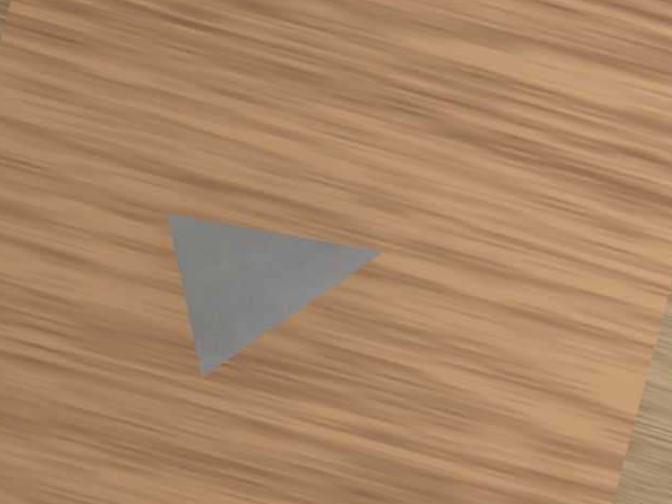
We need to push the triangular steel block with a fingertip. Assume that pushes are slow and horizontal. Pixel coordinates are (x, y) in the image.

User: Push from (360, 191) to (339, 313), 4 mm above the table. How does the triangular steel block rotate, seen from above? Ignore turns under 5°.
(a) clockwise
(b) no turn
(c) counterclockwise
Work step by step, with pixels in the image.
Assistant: In the image, it goes mostly down.
The center of mass is at (252, 281).
The push's line passes right of the center of mass.
Pushing down, right of the center of mass, turns it clockwise.
Answer: a
